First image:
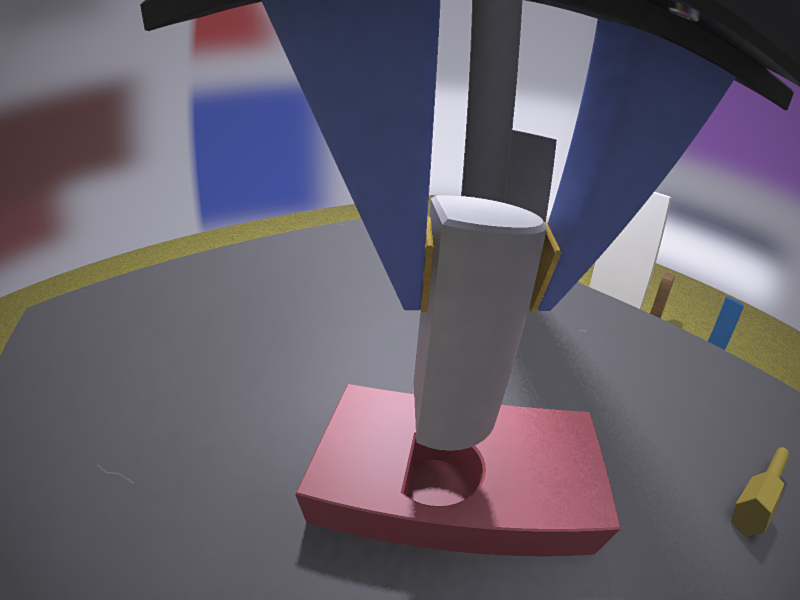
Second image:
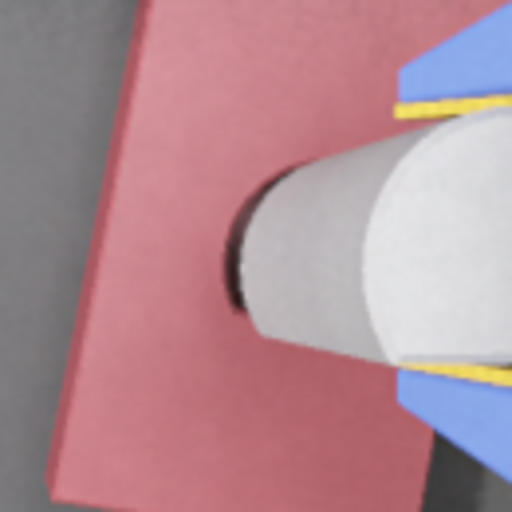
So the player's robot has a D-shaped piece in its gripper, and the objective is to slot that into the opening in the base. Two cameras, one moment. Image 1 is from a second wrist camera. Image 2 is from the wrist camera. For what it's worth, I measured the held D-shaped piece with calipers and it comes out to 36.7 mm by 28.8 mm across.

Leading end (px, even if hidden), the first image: (444,412)
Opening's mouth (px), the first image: (437,465)
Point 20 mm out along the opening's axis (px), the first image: (442,432)
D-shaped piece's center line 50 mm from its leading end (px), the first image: (466,280)
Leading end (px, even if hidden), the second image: (350,269)
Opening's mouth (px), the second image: (328,266)
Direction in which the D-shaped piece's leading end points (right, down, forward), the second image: [-0.19, 0.05, 0.98]
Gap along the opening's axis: 27 mm
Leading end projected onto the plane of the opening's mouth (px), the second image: (310,264)
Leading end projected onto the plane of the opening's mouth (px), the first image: (436,458)

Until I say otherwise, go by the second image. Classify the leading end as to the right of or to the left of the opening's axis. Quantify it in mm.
Left, 3 mm

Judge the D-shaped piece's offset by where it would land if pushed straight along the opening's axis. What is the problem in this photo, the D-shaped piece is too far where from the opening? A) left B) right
A

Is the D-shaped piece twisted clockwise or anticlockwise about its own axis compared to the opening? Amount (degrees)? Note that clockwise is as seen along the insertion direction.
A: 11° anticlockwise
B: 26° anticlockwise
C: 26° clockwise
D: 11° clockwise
A

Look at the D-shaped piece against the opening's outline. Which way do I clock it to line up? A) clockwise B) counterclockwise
A

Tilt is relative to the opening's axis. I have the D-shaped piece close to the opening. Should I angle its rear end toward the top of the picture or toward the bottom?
Bottom

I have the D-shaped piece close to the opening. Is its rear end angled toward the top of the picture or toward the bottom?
Top

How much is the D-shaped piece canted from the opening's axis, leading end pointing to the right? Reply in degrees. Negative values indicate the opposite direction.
0

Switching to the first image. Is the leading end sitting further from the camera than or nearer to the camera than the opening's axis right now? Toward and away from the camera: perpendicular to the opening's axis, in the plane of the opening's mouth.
Further
